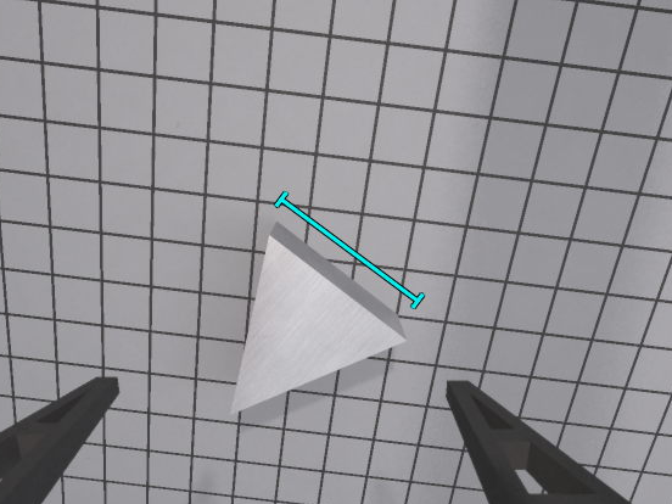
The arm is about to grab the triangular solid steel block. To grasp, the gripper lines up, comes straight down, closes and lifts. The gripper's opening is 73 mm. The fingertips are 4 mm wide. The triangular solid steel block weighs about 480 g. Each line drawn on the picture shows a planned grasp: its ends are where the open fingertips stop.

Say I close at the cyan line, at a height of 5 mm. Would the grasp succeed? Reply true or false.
false
